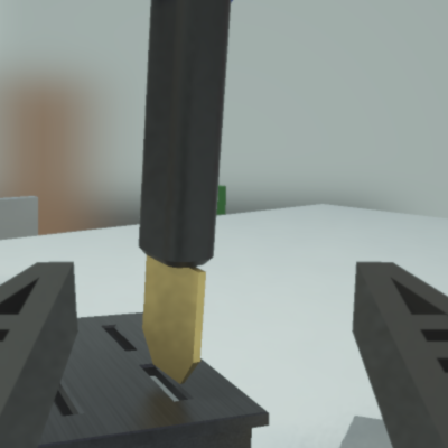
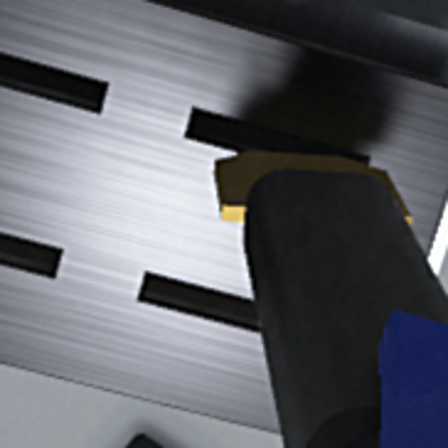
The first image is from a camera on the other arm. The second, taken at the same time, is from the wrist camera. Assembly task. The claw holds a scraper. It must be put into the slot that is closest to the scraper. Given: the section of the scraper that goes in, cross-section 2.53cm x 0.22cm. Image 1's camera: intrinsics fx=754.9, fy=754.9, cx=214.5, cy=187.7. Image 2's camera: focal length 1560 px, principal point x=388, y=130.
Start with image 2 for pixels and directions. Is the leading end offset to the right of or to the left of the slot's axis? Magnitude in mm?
Right, 2.6 mm
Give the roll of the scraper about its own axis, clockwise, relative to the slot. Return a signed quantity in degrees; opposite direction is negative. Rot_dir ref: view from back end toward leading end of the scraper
-11
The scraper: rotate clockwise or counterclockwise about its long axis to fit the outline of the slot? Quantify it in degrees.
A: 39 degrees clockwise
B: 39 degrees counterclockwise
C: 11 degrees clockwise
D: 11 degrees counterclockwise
C
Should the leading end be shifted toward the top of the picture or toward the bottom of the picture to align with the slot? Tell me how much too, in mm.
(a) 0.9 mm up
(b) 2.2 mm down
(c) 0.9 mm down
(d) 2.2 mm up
a
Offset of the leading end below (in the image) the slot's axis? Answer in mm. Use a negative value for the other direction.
0.9
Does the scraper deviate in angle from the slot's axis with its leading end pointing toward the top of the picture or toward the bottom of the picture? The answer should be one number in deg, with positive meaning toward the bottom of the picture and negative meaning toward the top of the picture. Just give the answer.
-1
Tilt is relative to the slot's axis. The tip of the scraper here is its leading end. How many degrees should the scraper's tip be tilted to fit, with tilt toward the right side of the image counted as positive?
5°
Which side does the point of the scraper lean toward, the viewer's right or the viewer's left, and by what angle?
The viewer's left, 5°
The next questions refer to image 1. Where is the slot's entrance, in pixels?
x=164, y=380
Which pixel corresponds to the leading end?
x=168, y=373
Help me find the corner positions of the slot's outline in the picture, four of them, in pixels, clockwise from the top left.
x=142, y=365, x=154, y=364, x=190, y=398, x=175, y=399
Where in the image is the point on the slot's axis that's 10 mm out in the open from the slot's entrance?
x=165, y=343
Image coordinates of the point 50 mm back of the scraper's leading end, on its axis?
x=179, y=181
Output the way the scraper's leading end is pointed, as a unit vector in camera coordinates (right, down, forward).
[-0.07, 0.98, 0.17]
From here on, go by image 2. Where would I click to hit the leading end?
x=295, y=157
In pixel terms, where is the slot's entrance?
x=277, y=147
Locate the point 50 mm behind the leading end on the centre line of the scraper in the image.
x=335, y=268
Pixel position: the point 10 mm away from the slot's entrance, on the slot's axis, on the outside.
x=278, y=164
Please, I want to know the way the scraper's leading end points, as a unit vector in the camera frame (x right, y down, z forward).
[-0.15, -0.25, 0.96]
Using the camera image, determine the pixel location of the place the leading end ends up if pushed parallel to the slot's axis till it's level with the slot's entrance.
x=295, y=152
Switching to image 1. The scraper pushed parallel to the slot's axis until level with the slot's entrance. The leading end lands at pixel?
x=167, y=384
